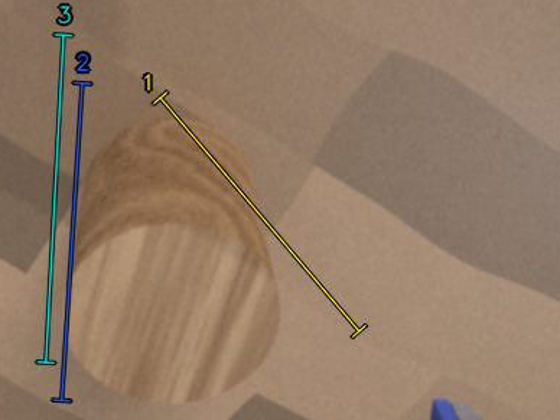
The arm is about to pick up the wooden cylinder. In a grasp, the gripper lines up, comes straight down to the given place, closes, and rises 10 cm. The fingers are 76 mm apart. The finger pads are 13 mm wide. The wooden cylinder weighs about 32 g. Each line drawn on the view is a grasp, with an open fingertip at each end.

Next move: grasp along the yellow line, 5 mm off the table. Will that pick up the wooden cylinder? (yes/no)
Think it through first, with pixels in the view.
Open fingertips: (160, 97) and (359, 331)
Way in: clear.
The fingers overlap it by 41 mm from their tips.
They meet a corner or a slope.
That's too steep for friction to hold.
Answer: no
